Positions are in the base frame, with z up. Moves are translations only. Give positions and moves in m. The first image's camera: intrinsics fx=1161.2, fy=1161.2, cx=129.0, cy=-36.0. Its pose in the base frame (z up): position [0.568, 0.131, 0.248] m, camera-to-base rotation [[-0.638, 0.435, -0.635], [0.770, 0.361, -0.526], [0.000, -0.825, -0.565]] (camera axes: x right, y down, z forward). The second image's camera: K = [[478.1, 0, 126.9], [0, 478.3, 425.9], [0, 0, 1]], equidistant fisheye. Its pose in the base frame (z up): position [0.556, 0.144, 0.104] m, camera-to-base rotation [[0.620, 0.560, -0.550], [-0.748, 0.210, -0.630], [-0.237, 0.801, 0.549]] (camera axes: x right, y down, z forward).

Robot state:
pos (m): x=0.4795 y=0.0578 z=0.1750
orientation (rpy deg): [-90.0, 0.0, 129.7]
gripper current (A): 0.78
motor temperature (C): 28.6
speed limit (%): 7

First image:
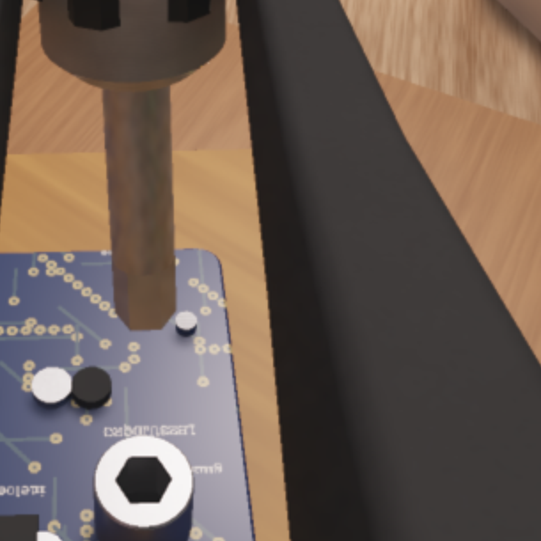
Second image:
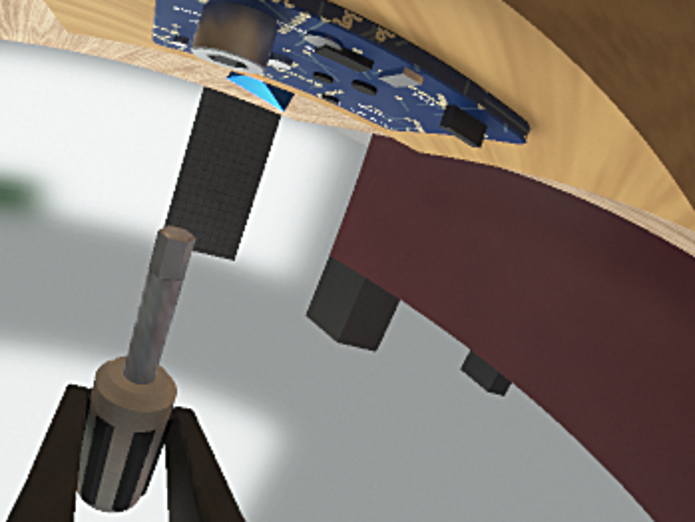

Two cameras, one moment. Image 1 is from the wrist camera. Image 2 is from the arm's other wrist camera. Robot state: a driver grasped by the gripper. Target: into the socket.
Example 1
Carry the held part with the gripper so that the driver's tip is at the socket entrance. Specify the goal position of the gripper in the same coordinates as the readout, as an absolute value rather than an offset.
x=0.4794 y=0.0577 z=0.1361
